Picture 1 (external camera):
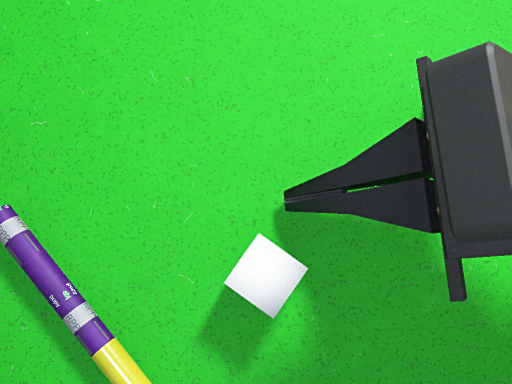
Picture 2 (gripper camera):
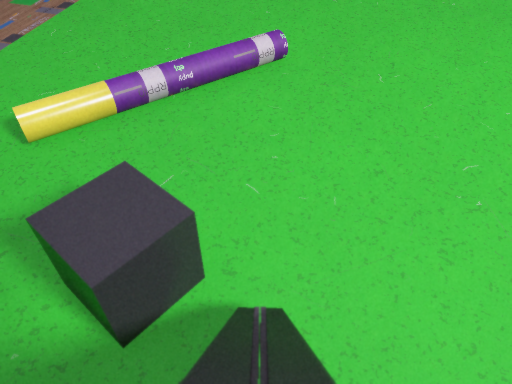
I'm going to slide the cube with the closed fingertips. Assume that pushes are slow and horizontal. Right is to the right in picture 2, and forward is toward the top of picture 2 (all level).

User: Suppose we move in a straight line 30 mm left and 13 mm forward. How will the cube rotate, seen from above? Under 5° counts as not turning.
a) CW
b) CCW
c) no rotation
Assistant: c

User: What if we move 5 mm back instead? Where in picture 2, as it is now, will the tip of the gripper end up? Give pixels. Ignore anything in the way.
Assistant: [260, 336]
